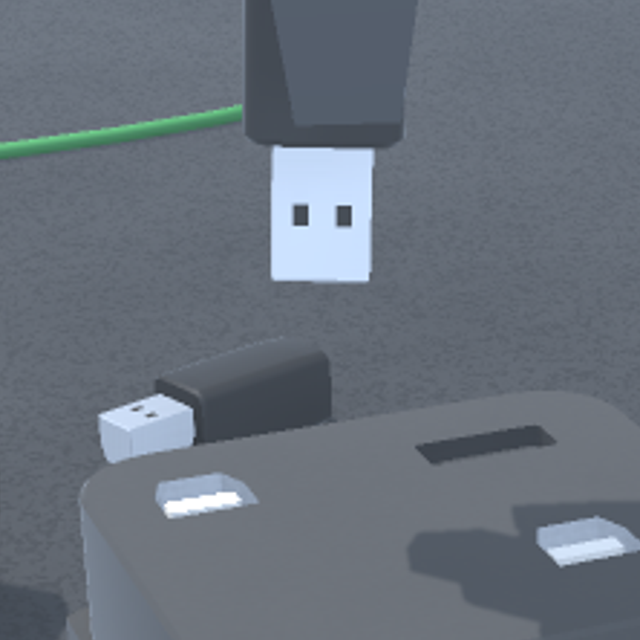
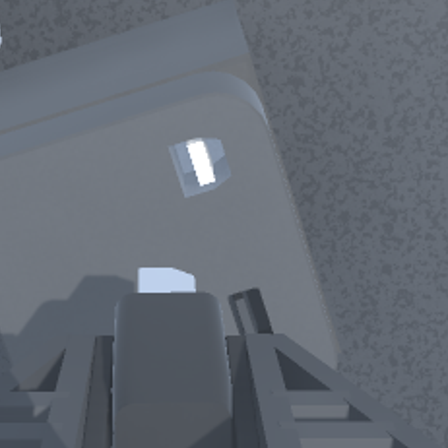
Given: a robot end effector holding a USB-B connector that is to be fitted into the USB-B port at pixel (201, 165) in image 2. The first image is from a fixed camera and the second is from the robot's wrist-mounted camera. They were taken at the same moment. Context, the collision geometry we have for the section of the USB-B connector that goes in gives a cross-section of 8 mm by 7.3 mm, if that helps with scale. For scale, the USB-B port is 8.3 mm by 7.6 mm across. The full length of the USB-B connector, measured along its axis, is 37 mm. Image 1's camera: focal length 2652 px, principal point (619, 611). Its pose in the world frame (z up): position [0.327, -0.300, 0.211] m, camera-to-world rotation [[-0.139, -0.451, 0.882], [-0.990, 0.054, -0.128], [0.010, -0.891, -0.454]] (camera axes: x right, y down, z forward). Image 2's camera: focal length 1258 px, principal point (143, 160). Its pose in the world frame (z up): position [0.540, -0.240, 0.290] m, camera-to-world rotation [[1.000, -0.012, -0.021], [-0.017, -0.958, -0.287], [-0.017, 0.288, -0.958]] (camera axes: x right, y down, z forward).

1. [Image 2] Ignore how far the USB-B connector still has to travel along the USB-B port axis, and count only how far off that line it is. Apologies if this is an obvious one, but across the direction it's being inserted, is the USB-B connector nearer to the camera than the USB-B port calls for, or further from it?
further
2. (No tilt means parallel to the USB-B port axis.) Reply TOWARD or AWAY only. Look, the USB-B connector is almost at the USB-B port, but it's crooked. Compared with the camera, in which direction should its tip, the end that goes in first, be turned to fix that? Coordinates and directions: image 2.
AWAY
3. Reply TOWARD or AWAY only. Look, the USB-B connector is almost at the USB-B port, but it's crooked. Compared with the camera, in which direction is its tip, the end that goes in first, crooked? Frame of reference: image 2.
TOWARD
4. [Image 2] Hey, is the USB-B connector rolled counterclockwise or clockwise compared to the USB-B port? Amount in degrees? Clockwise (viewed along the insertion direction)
Clockwise, 17 deg
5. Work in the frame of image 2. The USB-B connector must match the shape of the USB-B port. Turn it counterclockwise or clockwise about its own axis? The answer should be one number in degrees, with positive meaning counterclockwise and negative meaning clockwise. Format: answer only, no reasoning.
17
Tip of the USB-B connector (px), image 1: (319, 268)
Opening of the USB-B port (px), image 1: (202, 494)
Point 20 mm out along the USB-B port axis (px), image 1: (187, 279)
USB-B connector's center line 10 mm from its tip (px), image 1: (321, 151)
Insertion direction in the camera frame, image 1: [-0.01, 0.89, 0.45]
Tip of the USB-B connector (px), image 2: (166, 294)
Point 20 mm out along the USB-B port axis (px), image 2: (205, 209)
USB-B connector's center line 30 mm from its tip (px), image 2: (171, 415)
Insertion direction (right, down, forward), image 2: [0.02, -0.29, 0.96]
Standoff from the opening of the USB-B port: 22 mm
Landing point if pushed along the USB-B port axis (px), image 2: (166, 236)
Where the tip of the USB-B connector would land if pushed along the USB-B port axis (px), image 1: (329, 512)
